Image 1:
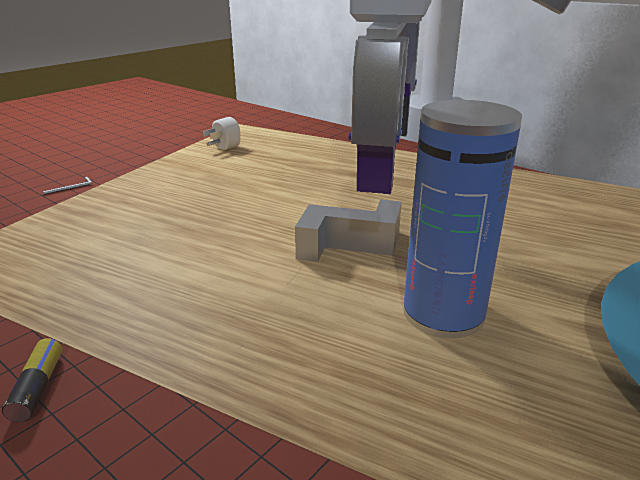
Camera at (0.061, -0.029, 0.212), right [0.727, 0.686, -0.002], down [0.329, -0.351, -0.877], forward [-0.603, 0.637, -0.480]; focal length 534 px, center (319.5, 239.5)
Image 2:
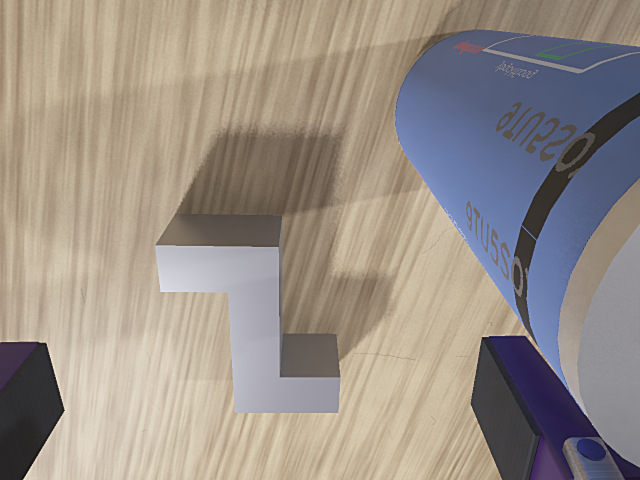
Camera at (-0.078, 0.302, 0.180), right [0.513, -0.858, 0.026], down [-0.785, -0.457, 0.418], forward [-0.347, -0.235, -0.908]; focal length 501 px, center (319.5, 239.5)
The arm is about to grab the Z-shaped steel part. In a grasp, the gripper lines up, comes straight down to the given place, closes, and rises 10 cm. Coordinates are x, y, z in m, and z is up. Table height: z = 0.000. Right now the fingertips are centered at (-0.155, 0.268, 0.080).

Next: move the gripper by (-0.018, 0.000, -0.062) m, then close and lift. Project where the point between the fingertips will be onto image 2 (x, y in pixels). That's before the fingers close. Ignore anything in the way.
(256, 298)

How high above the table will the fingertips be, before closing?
0.017 m

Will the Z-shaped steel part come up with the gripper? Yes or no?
Yes

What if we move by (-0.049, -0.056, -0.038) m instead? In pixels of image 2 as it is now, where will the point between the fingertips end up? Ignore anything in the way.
(344, 454)
